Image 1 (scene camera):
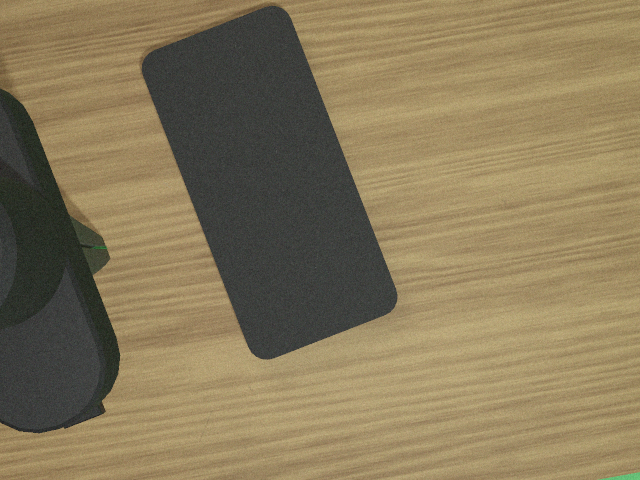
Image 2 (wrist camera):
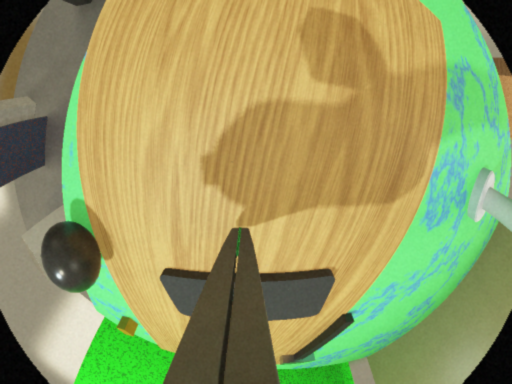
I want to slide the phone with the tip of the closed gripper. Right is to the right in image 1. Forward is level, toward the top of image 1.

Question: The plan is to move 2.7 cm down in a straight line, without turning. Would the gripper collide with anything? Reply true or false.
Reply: true
